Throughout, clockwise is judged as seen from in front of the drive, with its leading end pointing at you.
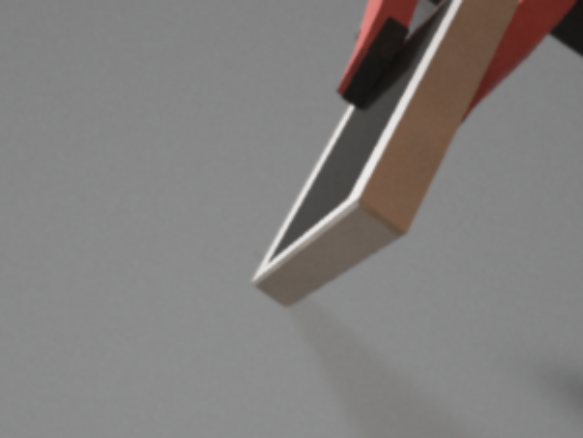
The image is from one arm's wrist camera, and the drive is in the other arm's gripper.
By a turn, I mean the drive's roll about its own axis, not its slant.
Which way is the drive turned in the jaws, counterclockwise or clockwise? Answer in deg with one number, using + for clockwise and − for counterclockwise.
9
